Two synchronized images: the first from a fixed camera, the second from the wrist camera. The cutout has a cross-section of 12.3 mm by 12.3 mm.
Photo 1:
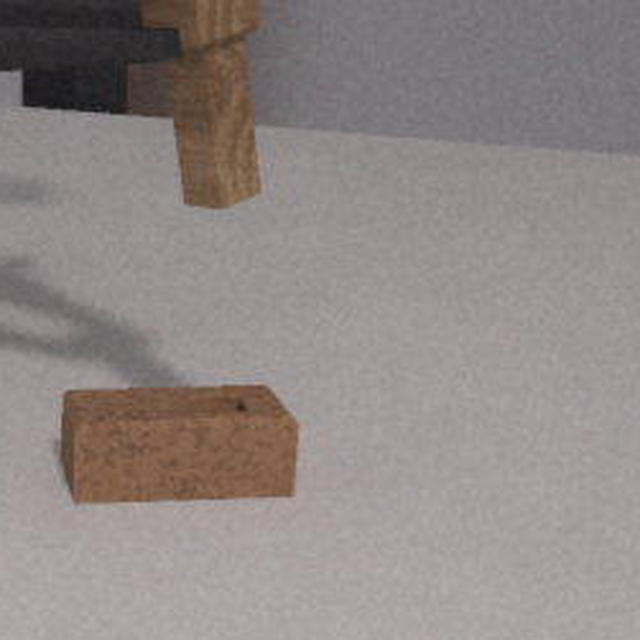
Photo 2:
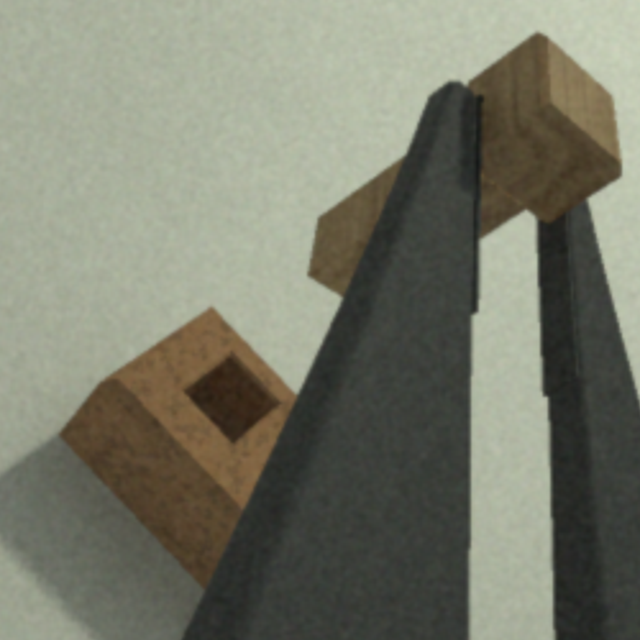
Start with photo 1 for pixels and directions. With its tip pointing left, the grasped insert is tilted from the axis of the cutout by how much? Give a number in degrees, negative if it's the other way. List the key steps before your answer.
Tip at [222, 199]
30 mm back along its center line: [204, 52]
If it were straight, that would be at [230, 48]
The difference has a component of 24.9 px left
At about 4.96 px/mm, that's 24.9 / 4.96 = 5.0 mm
Its back end leans asin(5.0 / 30) = 10° that way, so its tip points right
Answer: -10

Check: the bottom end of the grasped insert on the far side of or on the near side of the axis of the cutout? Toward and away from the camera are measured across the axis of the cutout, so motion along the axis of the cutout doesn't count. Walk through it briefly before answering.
Photo 1: tip at [222, 199], cutout at [216, 403]
Photo 2: tip at [342, 264], cutout at [232, 396]
Let g be the gap along the axis, d the offset away from photo 1's camera, and s the offset to the right in photo 1
s ≈ -0.9 mm
In photo 1 it looks 42.9 mm out along the axis: 0.96 g + 0.29 d = 42.9
In photo 2 it looks 23.5 mm out along the axis: 0.66 g - 0.71 d + 0.24 s = 23.5
Solving: g = 42.8 mm, d = 6.4 mm
Answer: far side

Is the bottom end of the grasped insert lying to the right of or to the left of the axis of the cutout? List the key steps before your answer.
Tip at [222, 199], cutout at [216, 403]
Gap along the axis ≈ 43.0 mm
Pushed straight in, it lands at [213, 395]
Its miss has a component of 4.2 px left
Scale that way ≈ 4.51 px/mm
Offset = 4.2 / 4.51 = 0.9 mm
Answer: left

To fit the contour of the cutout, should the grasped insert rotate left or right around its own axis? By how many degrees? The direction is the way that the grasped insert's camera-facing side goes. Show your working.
Across its tip, its midline runs from [202, 207] to [242, 191]
Matched to the cutout, that would run from [195, 205] to [249, 193]
So it's rolled about 33° right
Answer: left, 33°

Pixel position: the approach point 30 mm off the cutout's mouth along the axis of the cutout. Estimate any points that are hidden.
[223, 267]

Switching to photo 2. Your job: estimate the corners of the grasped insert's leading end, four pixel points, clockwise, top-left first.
[317, 217], [375, 254], [367, 313], [307, 276]

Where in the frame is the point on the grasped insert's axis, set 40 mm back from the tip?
[543, 127]

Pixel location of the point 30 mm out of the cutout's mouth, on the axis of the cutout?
[323, 297]

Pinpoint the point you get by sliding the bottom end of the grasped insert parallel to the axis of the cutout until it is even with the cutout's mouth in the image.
[206, 415]
